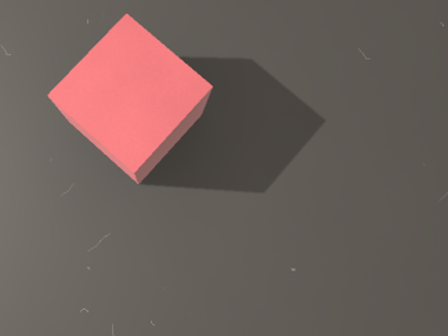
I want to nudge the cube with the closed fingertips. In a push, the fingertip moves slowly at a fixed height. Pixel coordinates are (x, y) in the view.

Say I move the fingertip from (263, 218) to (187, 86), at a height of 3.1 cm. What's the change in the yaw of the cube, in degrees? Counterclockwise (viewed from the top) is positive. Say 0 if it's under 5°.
30

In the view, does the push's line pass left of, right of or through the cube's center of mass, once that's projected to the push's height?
Right of it

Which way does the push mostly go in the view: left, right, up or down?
up
